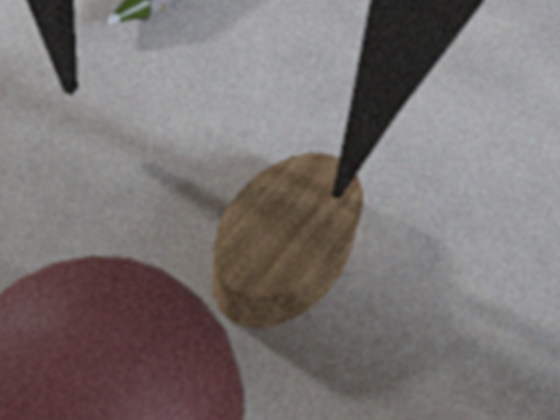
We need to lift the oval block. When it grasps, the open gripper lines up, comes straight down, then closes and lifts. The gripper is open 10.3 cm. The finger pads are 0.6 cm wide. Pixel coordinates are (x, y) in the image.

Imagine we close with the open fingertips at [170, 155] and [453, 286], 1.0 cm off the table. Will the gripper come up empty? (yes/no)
no
